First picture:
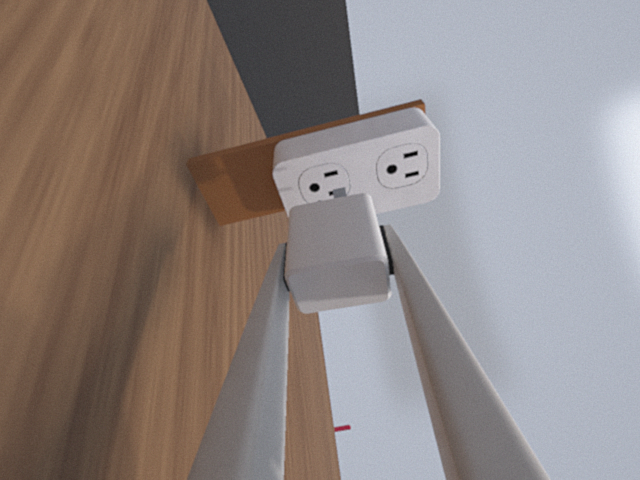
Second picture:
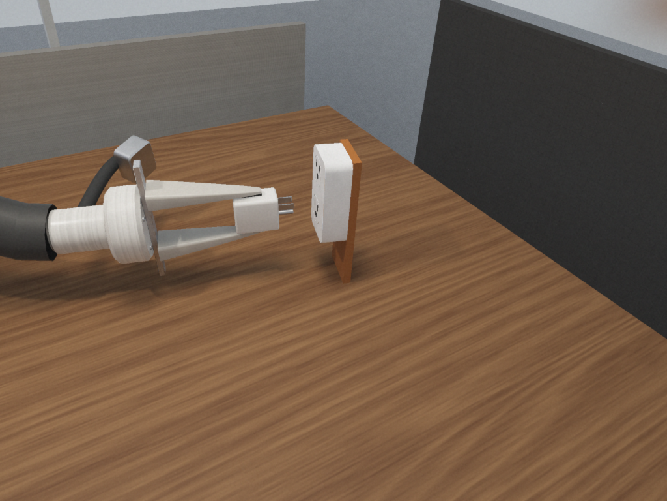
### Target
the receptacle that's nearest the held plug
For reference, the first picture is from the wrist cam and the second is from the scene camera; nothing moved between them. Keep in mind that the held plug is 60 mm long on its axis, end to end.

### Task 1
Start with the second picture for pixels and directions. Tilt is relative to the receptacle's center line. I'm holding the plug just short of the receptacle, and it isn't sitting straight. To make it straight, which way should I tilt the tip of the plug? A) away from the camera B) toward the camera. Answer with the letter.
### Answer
A

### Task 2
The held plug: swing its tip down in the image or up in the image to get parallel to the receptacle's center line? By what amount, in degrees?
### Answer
down, 1°

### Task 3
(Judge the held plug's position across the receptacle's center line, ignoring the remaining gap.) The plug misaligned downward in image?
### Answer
No

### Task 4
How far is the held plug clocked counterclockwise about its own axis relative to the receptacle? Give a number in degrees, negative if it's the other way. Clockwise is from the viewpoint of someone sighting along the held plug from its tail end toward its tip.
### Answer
-1

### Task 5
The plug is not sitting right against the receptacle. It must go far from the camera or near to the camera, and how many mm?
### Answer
Near to the camera, by 2.0 mm.

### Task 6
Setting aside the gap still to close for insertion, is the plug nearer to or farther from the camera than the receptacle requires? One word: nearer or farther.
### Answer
farther
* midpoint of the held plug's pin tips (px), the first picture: (331, 201)
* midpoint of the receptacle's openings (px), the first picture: (324, 185)
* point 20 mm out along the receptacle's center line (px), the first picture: (327, 205)
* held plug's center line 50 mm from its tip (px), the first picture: (338, 269)
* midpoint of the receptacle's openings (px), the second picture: (316, 209)
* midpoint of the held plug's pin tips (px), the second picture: (292, 206)
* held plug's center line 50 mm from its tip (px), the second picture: (244, 212)
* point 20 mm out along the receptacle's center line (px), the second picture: (297, 210)
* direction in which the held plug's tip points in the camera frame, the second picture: [0.98, -0.12, 0.18]
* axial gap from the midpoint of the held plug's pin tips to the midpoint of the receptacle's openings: 23.6 mm
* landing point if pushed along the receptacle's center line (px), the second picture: (315, 204)
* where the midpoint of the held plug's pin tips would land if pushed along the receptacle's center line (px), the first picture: (327, 177)
